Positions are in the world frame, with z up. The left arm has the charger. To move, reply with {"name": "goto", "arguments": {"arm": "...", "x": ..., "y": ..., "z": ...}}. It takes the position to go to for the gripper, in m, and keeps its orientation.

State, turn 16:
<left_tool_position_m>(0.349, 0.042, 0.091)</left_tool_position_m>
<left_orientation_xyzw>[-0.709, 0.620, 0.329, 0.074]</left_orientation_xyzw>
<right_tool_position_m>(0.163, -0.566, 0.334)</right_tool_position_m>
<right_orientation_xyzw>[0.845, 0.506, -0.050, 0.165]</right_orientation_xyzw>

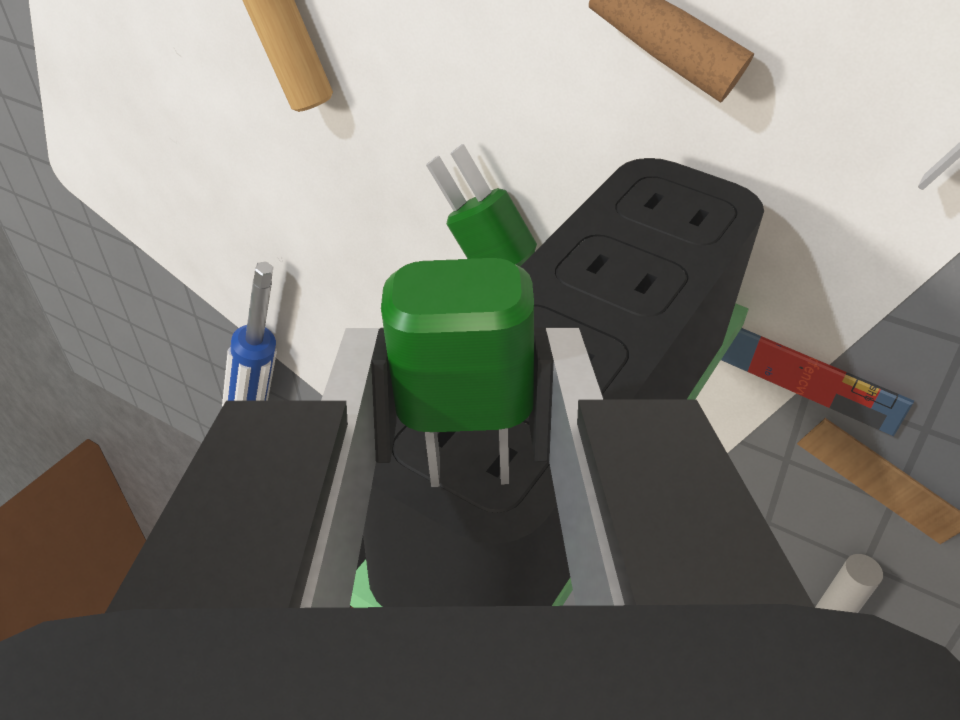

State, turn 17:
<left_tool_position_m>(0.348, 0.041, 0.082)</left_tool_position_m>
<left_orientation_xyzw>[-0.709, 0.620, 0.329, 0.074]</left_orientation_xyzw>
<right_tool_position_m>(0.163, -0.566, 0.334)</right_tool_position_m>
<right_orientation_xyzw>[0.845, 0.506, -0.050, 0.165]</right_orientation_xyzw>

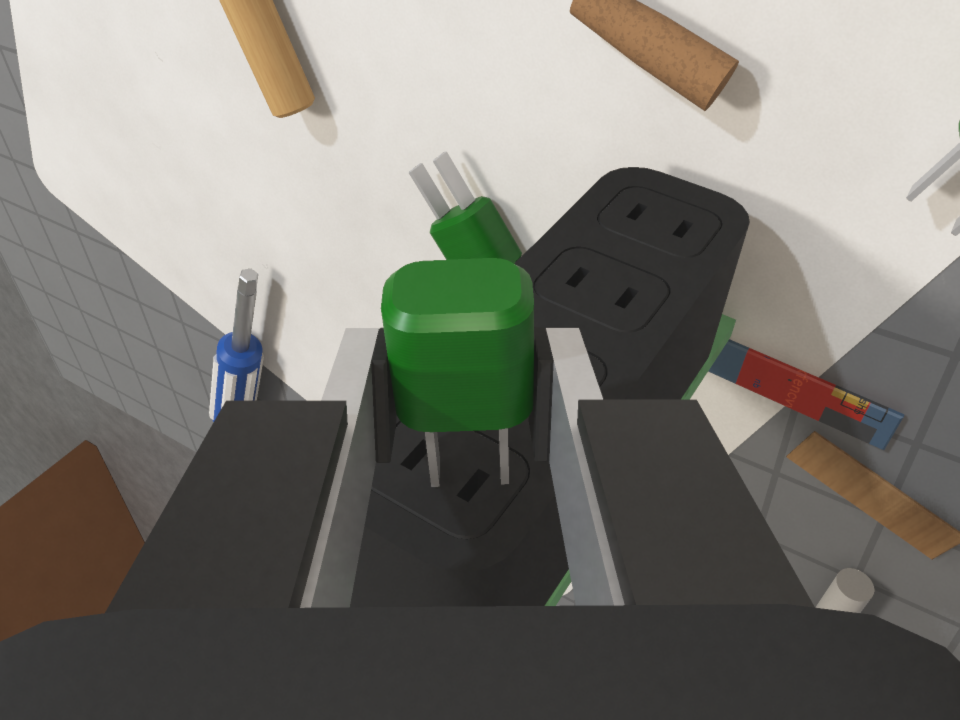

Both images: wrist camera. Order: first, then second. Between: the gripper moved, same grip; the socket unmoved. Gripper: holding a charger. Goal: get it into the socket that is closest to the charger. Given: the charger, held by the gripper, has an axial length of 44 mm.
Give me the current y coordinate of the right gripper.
-0.566
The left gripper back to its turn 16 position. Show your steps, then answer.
Now at (0.348, 0.041, 0.082)
Move by (0.001, 0.001, 0.009)
x: 0.348 + 0.001 = 0.349
y: 0.041 + 0.001 = 0.042
z: 0.082 + 0.009 = 0.091
Answer: {"name": "goto", "arguments": {"arm": "left", "x": 0.349, "y": 0.042, "z": 0.091}}
